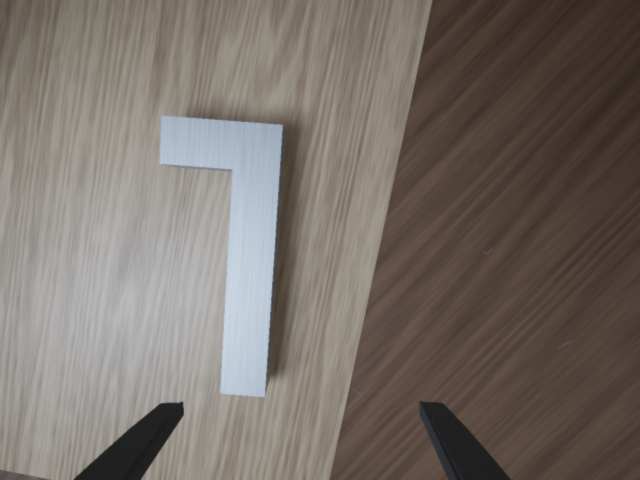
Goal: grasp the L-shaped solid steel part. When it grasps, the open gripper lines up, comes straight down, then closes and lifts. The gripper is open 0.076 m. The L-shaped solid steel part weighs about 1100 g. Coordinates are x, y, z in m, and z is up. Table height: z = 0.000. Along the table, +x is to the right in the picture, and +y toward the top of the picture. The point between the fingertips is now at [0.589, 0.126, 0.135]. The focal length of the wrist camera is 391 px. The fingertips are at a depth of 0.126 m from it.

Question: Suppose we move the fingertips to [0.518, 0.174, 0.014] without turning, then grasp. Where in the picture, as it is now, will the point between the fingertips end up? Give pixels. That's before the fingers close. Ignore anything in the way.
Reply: [199, 231]

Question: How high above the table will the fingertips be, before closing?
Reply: 0.014 m

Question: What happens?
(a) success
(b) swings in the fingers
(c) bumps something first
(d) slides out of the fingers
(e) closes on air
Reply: c

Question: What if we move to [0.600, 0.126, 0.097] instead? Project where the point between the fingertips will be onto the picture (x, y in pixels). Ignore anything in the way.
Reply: [333, 360]

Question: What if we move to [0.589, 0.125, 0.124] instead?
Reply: [305, 395]

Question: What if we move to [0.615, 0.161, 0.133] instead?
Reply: [385, 301]

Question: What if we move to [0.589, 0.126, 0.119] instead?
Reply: [303, 385]

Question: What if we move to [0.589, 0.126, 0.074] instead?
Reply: [309, 341]

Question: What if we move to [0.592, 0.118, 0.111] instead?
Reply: [313, 396]

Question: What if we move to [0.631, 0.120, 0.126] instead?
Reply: [426, 413]
